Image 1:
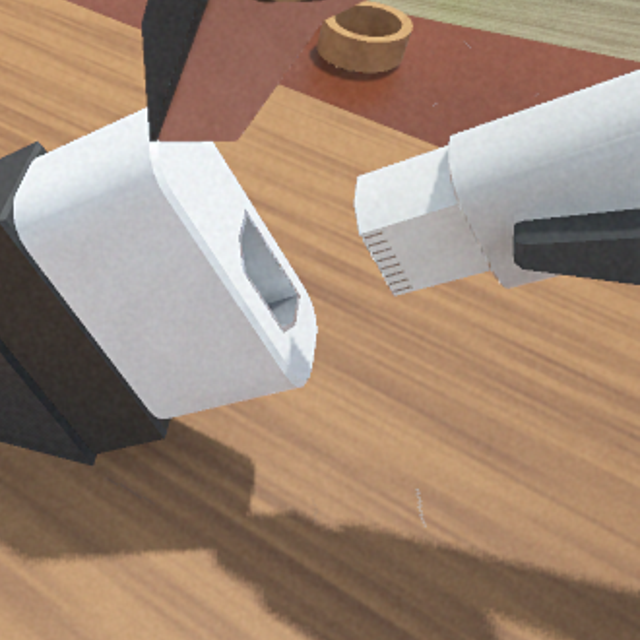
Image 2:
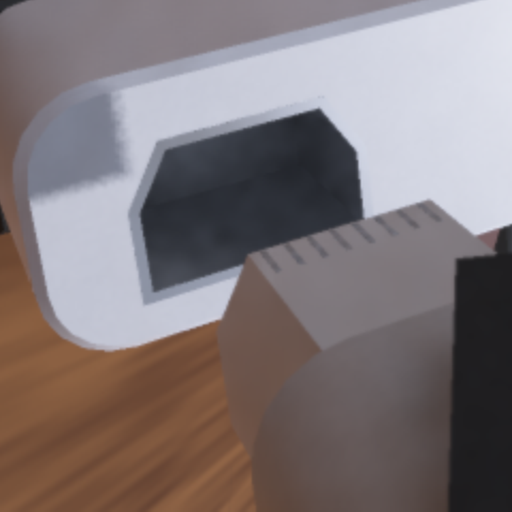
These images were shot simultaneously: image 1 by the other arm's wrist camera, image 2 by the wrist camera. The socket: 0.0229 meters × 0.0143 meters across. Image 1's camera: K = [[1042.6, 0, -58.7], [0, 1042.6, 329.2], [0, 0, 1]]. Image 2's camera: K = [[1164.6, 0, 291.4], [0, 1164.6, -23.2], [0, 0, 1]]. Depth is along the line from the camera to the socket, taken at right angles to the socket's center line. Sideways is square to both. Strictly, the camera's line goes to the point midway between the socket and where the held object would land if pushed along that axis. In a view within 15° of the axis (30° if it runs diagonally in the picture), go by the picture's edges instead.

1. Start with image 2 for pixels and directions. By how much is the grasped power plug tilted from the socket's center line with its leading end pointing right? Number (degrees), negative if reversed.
0.3

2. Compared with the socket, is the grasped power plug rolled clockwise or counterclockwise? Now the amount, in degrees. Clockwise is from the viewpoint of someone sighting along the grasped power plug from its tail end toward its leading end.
0.0 degrees

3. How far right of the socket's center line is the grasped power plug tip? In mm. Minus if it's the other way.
0.0
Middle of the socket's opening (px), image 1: (268, 277)
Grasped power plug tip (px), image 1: (378, 243)
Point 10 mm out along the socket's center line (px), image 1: (315, 262)
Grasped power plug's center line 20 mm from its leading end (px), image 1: (490, 209)
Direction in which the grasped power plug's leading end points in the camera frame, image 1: [-0.74, 0.25, 0.63]
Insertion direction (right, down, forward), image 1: [-0.73, 0.26, 0.63]
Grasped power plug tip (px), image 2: (349, 302)
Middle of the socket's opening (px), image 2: (253, 194)
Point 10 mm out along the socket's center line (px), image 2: (291, 236)
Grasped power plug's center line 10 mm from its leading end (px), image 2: (405, 365)
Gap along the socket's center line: 22.7 mm
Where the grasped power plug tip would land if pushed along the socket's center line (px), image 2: (253, 194)
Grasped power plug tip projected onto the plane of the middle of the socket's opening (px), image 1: (268, 277)

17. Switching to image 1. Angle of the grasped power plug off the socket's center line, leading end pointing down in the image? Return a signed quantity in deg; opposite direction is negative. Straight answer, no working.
-0.6

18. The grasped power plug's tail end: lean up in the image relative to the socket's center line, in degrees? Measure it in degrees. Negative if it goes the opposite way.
-0.6
